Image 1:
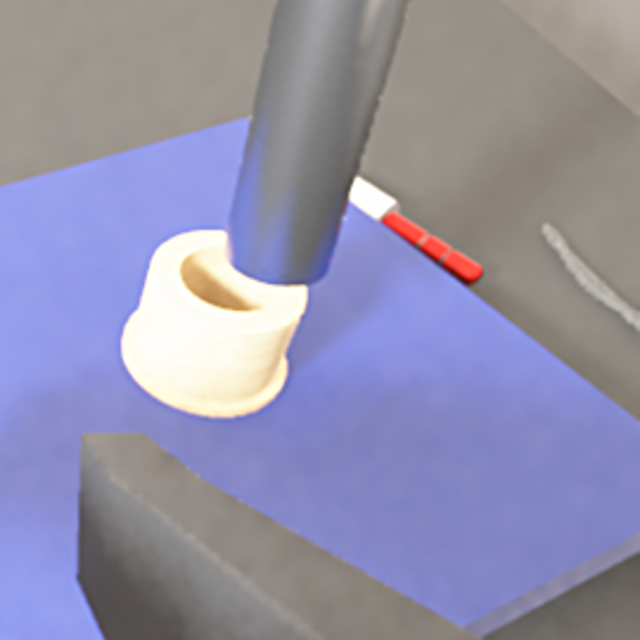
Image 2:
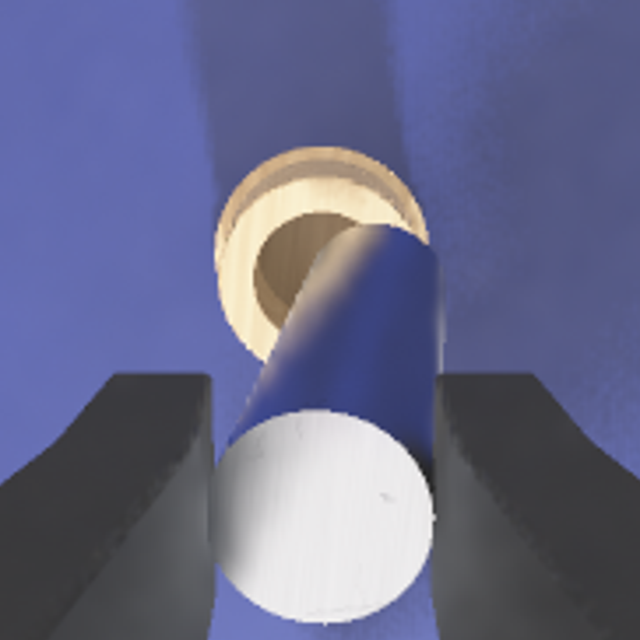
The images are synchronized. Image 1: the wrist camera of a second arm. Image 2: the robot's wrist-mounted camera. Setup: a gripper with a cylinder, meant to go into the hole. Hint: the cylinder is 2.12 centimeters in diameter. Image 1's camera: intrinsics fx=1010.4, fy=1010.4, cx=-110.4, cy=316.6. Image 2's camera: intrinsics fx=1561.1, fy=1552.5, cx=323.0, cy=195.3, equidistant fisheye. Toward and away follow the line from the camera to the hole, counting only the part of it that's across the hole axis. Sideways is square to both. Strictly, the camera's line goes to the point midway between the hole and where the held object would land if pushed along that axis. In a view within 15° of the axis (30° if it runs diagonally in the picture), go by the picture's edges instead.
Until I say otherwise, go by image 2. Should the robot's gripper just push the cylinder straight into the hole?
No. Tilt the cylinder's back end 5.1° to the right, pivoting on its tip. Move the cylinder 8 mm to the left and 1 mm toward the bottom of the picture. Then push it straight in.
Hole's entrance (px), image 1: (228, 278)
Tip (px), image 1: (275, 256)
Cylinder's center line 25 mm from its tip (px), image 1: (302, 151)
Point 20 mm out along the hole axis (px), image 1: (253, 206)
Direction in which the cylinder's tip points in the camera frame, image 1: [0.04, 0.77, 0.64]
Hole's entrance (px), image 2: (321, 279)
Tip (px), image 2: (376, 291)
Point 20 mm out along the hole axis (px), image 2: (321, 306)
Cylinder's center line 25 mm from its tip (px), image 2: (366, 331)
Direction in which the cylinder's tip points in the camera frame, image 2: [0.09, -0.16, 0.98]
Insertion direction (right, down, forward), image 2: [0.00, -0.15, 0.99]
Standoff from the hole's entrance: 12 mm
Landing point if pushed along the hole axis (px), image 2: (374, 275)
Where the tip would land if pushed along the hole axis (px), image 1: (258, 300)
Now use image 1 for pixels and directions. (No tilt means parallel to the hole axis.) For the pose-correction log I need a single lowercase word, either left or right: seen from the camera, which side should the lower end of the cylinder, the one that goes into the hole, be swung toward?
left
